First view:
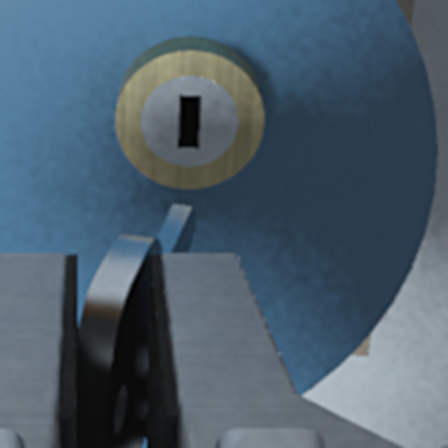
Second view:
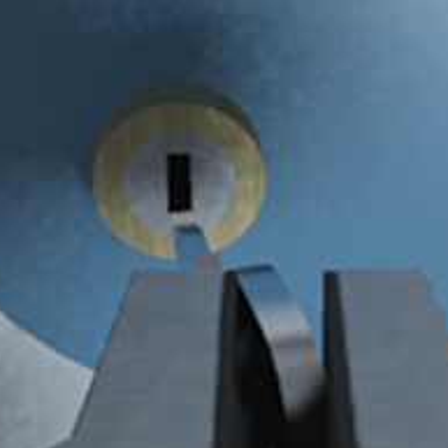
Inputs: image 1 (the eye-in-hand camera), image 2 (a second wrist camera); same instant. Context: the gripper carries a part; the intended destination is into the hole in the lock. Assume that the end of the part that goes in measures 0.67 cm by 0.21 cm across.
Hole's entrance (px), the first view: [189, 121]
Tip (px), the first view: [186, 221]
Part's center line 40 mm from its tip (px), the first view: [93, 427]
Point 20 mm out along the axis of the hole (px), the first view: [191, 186]
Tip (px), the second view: [184, 233]
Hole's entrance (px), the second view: [179, 183]
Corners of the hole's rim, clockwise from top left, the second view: [165, 153], [191, 152], [192, 212], [167, 213]
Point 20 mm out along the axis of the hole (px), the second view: [180, 270]
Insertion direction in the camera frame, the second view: [-0.07, -0.42, 0.90]
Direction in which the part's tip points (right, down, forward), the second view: [-0.27, -0.42, 0.87]
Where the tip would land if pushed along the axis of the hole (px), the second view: [182, 148]
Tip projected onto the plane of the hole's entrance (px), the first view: [185, 151]
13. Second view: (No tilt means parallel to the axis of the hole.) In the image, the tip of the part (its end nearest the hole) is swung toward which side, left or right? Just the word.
left
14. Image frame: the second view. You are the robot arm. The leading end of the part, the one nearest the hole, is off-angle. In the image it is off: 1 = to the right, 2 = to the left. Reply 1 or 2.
2
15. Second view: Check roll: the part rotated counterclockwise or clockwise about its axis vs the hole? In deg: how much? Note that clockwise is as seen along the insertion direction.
0°
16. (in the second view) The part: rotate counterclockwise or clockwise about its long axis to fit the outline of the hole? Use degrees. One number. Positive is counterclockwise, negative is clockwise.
0
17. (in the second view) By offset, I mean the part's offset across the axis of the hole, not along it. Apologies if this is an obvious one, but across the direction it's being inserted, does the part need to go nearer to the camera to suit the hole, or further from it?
further
